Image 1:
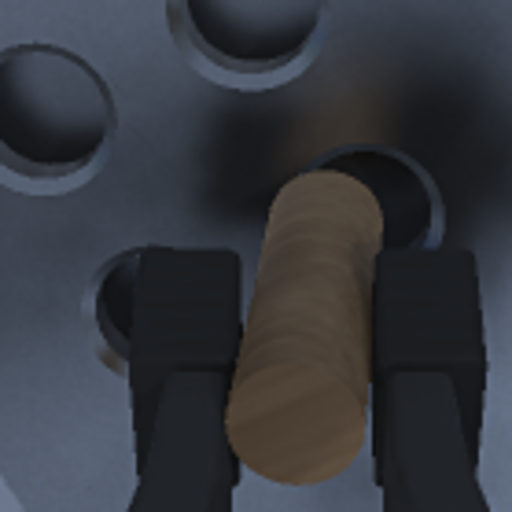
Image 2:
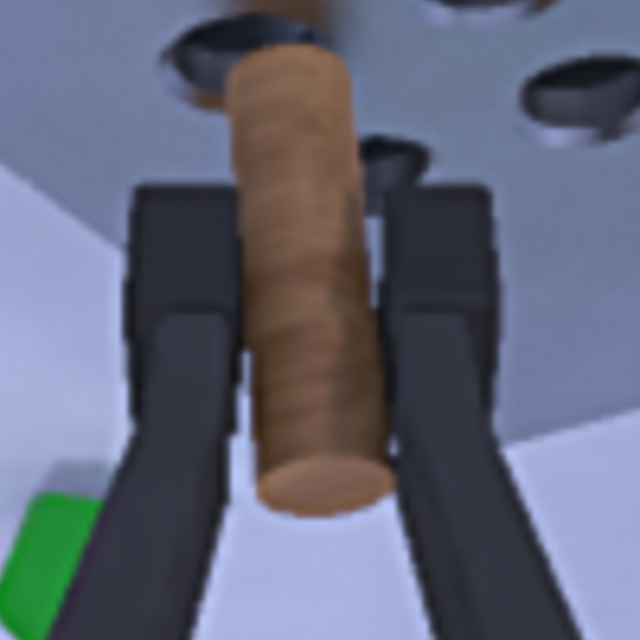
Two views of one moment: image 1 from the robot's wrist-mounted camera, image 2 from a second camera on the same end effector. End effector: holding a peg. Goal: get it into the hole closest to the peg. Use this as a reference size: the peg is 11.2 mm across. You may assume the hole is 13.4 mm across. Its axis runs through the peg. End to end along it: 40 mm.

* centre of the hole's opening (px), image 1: (364, 218)
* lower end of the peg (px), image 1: (325, 223)
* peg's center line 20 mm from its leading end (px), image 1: (312, 313)
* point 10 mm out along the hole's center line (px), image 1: (360, 256)
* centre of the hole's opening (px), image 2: (245, 66)
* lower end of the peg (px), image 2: (288, 82)
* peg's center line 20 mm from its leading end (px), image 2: (305, 272)
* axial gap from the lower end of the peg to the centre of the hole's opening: 2.0 mm
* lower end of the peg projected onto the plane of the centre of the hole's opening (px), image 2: (286, 64)
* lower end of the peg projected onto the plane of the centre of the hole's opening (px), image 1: (327, 216)
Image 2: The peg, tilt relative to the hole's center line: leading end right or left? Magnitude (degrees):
0 degrees
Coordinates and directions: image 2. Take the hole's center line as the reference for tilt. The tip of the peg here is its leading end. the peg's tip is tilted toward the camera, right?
no
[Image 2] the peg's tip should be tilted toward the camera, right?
yes
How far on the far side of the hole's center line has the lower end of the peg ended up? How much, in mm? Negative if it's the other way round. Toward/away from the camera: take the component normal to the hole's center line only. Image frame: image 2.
0.3
